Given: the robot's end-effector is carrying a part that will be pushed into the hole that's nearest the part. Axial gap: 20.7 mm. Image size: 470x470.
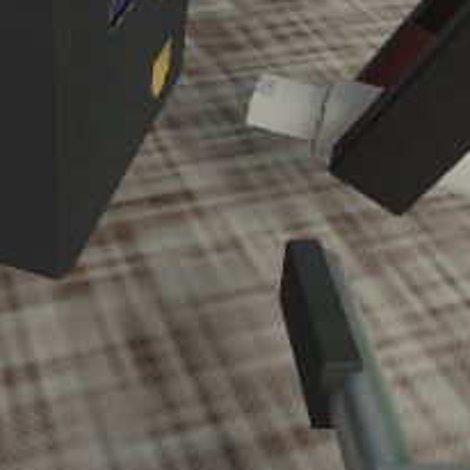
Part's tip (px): [253, 97]
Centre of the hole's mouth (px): [161, 67]
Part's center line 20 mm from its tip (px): [344, 121]
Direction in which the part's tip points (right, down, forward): [-0.94, -0.27, 0.20]
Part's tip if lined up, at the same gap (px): [253, 86]
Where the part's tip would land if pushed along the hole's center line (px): [162, 78]
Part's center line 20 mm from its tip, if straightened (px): [345, 117]

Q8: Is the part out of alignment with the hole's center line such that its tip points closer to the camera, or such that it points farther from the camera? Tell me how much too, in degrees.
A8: Closer, 2°

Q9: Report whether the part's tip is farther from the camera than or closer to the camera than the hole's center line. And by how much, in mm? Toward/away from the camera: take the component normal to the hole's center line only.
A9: Can't tell exactly from this view: somewhere between 2.0 mm farther and 12.0 mm farther. I'd look again from closer, or from another side.
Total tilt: 3°
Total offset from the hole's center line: 4.3 mm
